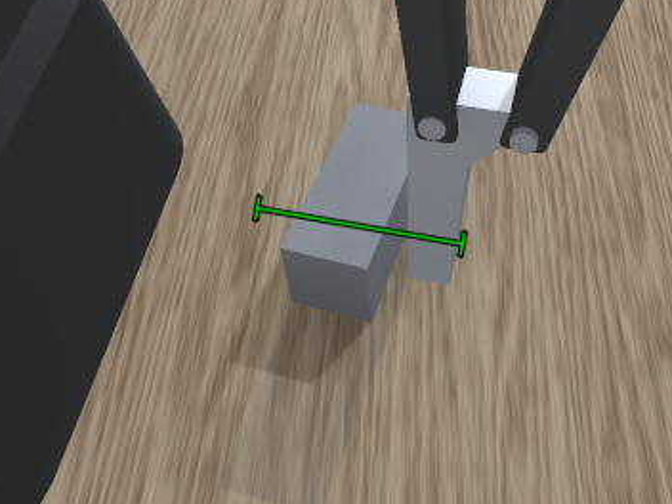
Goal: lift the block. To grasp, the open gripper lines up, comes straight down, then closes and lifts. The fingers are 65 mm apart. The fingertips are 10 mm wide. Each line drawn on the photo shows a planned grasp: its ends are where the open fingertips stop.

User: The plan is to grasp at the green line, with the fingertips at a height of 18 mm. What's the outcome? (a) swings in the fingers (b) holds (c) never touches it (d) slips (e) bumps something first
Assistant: b
